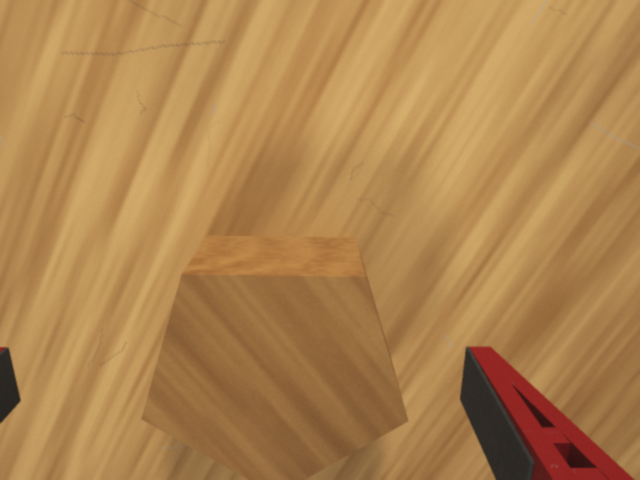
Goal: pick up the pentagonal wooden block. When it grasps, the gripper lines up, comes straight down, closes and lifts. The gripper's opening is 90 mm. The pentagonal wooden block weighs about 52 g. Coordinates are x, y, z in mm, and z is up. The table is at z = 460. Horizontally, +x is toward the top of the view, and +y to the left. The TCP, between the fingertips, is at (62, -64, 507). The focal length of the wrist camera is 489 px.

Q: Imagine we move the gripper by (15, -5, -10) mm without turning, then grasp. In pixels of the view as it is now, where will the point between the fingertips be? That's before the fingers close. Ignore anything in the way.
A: (269, 283)

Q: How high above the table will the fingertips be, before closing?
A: 37 mm

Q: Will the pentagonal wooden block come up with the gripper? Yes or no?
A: No
